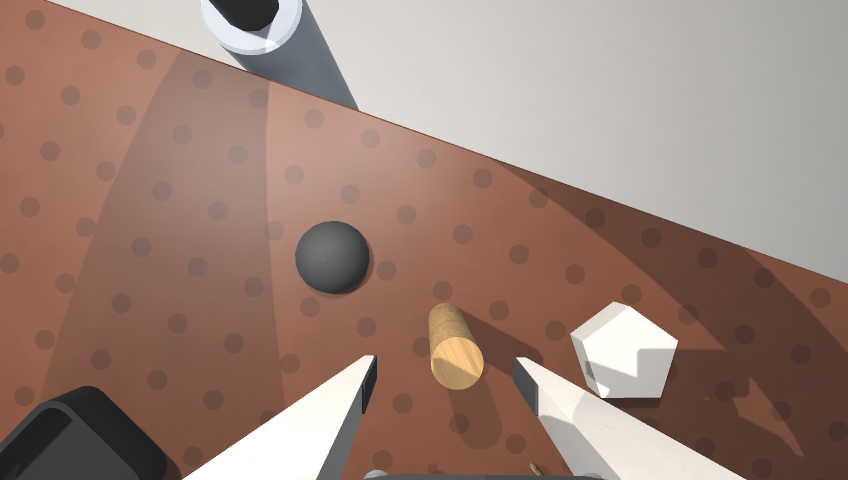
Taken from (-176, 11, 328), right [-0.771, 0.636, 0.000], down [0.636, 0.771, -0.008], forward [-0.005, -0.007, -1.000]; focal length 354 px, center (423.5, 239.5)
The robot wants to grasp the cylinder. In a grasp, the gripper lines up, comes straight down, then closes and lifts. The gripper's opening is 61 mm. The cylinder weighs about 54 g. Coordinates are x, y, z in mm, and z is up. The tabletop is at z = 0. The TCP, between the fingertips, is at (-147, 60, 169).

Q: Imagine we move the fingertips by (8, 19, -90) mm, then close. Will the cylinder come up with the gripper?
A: Yes.
